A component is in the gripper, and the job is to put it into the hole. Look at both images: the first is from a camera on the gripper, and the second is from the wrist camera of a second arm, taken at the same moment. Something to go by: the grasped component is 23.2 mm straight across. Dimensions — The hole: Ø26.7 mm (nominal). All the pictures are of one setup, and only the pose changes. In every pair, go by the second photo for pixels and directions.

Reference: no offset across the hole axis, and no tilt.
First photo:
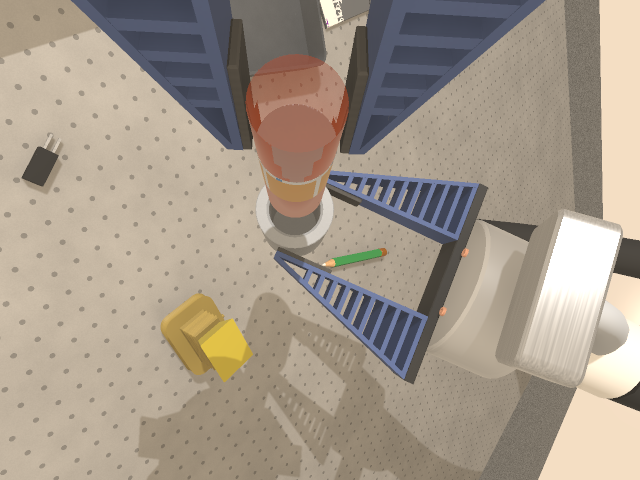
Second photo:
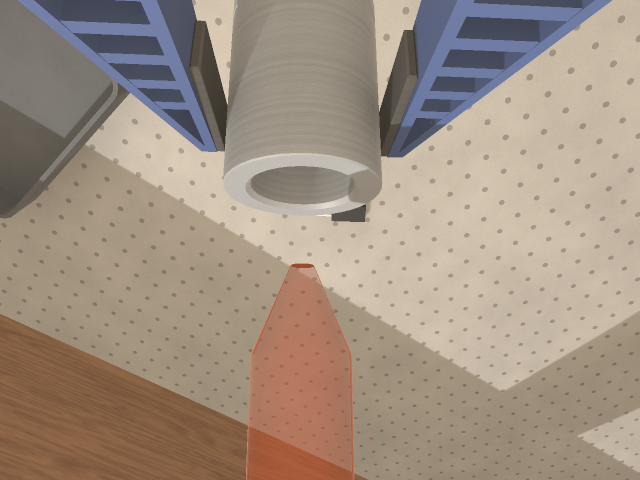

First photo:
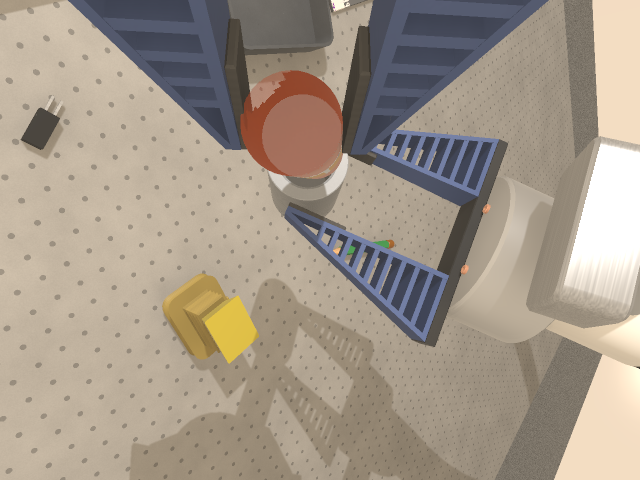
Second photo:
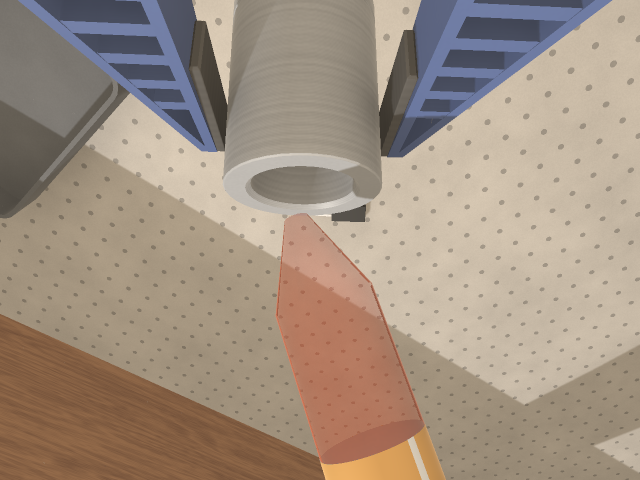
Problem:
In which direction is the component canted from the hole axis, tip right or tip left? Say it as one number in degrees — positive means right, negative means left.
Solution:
-19
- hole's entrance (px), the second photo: [302, 190]
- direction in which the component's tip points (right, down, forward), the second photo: [-0.32, -0.91, 0.25]

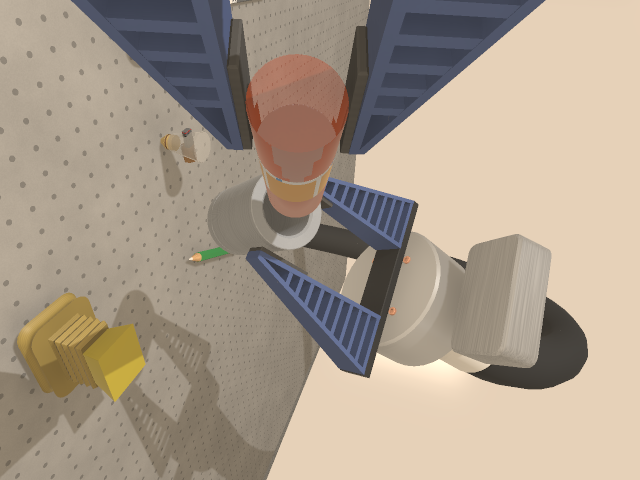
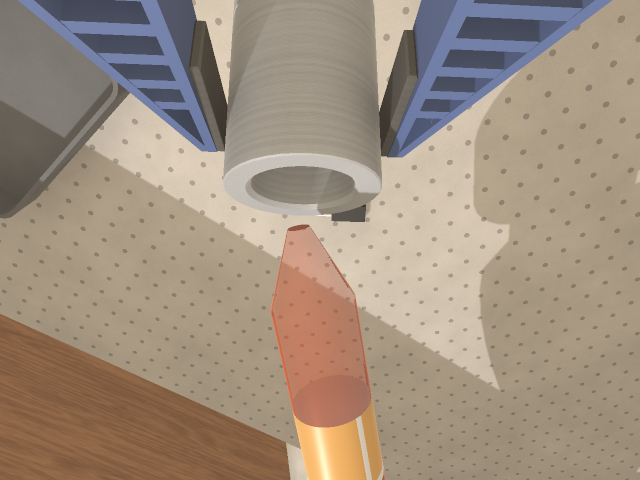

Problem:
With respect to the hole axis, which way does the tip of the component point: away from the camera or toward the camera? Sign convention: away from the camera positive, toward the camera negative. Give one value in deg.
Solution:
-31

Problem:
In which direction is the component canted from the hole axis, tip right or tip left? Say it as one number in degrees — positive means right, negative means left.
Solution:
-11
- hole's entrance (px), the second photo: [302, 190]
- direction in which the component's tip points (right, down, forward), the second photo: [-0.17, -0.95, -0.27]

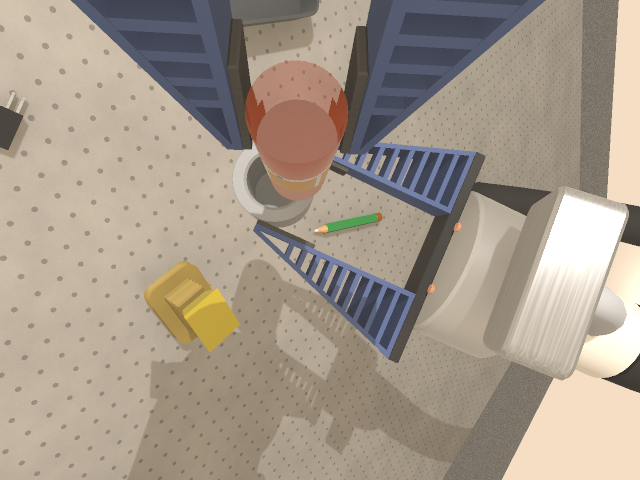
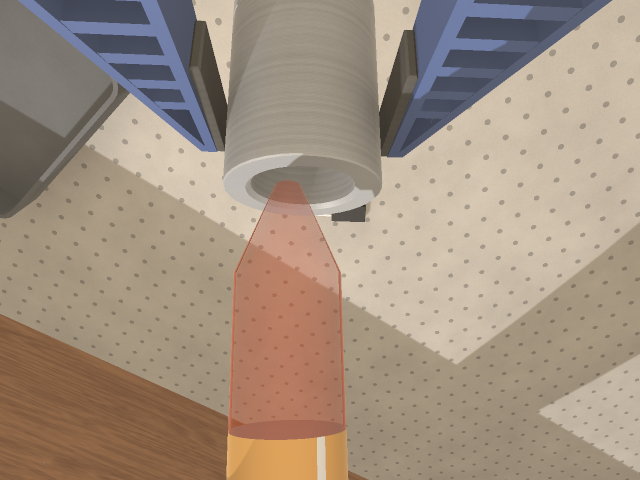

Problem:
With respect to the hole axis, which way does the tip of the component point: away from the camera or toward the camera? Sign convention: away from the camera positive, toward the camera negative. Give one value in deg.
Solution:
0

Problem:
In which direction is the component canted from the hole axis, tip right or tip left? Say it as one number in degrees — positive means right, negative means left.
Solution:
-1
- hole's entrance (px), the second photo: [302, 190]
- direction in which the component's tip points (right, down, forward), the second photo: [-0.02, -0.96, 0.26]

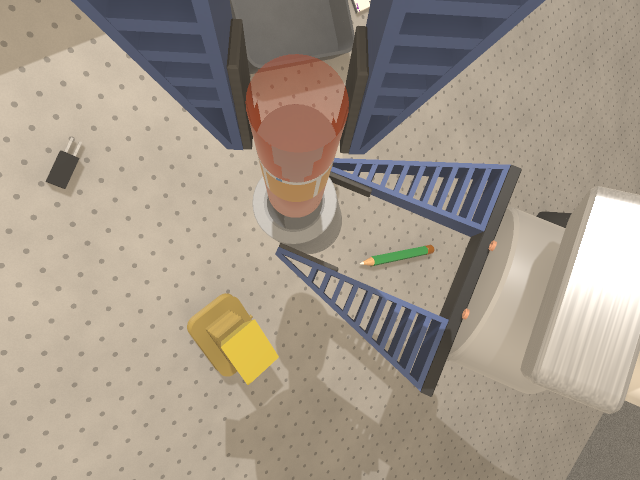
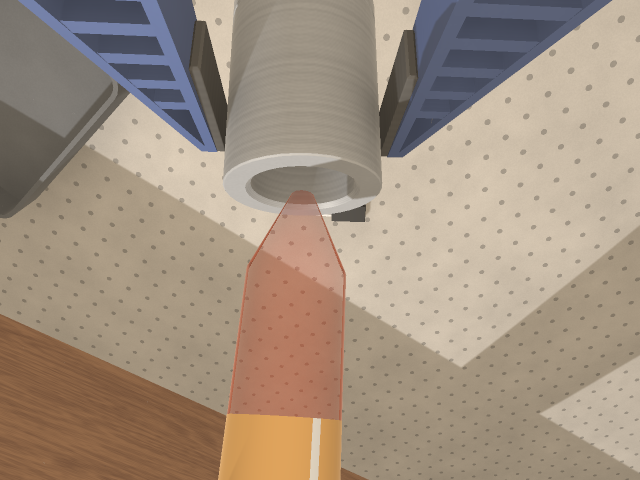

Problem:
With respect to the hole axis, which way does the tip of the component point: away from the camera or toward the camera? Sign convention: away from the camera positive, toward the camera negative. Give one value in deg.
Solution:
9

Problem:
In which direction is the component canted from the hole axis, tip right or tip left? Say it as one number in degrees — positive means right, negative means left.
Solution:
4
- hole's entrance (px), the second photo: [302, 190]
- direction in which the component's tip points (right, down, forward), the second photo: [0.05, -0.91, 0.41]

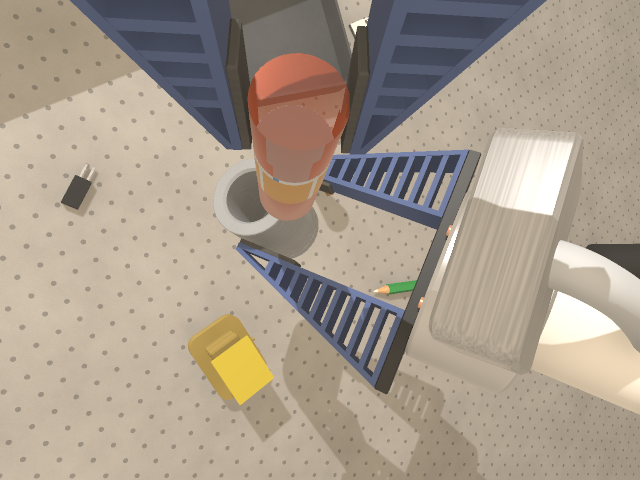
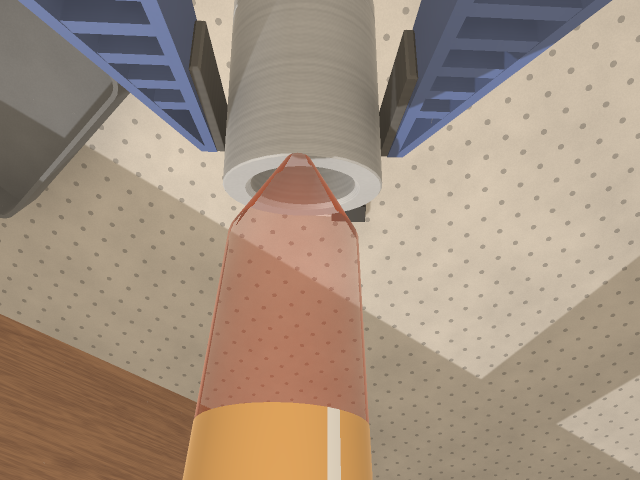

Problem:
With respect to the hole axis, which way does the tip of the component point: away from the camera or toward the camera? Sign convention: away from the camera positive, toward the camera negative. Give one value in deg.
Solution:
22

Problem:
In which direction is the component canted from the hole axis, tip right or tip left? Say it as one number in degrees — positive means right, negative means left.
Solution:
2
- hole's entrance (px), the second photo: [302, 190]
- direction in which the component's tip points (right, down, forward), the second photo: [0.01, -0.79, 0.61]
